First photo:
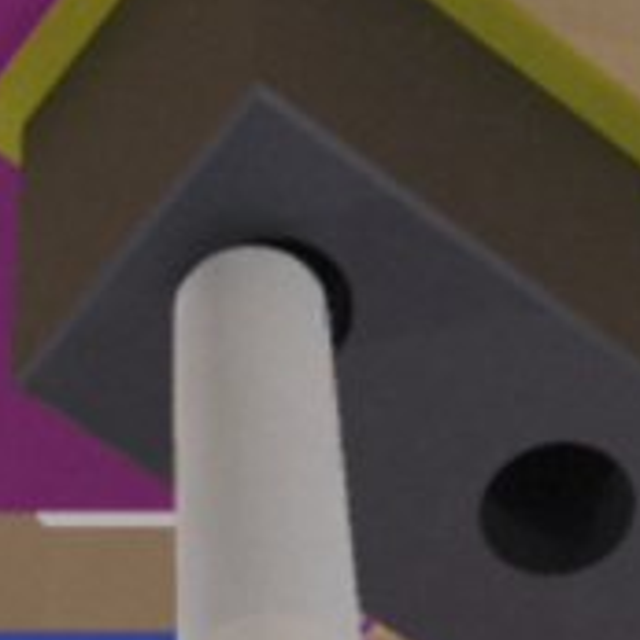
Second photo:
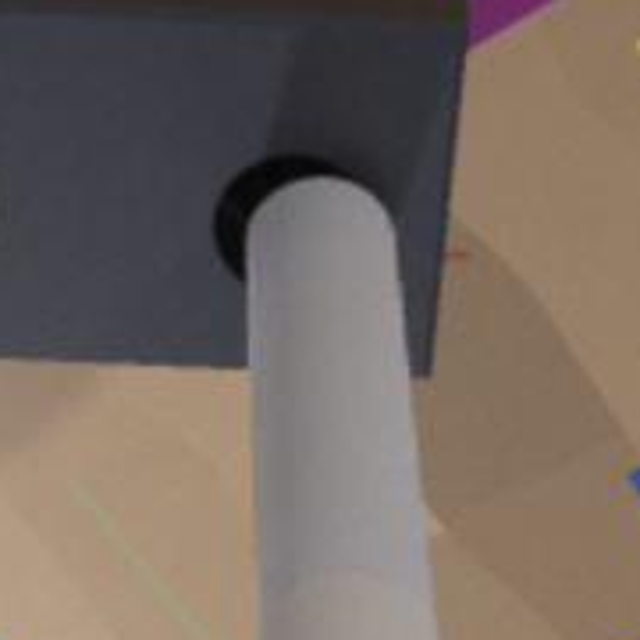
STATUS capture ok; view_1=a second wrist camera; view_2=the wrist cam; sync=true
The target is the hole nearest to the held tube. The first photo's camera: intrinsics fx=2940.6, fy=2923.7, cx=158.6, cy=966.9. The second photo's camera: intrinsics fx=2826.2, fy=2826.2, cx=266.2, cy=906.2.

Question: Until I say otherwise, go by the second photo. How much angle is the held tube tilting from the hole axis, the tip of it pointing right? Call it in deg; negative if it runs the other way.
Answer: -1
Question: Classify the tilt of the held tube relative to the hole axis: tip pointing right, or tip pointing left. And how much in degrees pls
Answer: 1° left
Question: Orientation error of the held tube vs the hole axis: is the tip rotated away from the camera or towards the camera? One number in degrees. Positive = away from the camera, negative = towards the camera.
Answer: 0
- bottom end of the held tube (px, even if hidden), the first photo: x=249, y=312
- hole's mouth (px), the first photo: x=271, y=312
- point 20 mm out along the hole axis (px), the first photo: x=284, y=444
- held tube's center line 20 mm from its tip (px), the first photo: x=257, y=442
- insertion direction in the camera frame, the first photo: [-0.02, -0.64, 0.77]
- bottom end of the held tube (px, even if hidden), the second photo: x=319, y=239
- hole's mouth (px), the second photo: x=292, y=227
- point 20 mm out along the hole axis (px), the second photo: x=294, y=364
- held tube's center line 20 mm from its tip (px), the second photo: x=329, y=379
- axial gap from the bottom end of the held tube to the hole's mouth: 2.1 mm
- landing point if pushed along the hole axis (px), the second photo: x=318, y=226
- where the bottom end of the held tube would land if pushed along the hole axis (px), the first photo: x=248, y=299
